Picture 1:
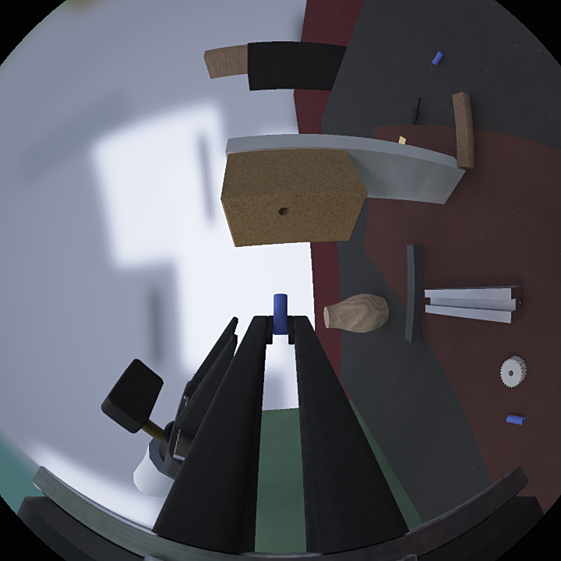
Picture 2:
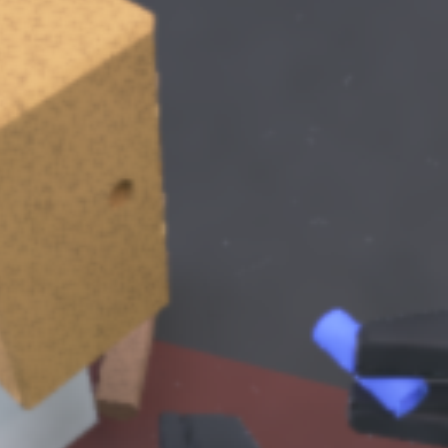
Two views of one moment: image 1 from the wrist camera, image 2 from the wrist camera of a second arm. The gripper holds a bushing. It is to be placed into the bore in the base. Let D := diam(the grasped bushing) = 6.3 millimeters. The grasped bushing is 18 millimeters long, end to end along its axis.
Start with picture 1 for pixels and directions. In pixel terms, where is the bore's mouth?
(284, 211)

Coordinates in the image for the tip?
(280, 295)

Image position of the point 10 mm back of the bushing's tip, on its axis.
(280, 317)

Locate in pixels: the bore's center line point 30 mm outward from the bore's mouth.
(289, 254)

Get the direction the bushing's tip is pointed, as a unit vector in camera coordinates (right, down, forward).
[0.00, -0.95, 0.31]

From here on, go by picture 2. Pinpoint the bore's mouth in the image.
(120, 193)

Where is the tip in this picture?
(328, 326)

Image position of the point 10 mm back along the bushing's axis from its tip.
(373, 365)

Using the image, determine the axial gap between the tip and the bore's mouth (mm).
51.4

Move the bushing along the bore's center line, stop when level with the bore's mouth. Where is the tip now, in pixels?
(119, 171)

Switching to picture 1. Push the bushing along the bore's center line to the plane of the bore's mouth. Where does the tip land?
(273, 211)

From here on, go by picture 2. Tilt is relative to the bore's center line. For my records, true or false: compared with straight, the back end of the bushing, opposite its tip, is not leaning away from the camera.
True

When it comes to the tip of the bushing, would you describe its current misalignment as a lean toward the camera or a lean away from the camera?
Away

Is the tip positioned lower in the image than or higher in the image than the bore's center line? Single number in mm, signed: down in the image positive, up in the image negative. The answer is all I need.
-3.3

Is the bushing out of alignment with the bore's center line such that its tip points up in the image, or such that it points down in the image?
up

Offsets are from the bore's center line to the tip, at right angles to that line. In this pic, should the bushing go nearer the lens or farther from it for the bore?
Farther

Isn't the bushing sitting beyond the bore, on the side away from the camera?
No
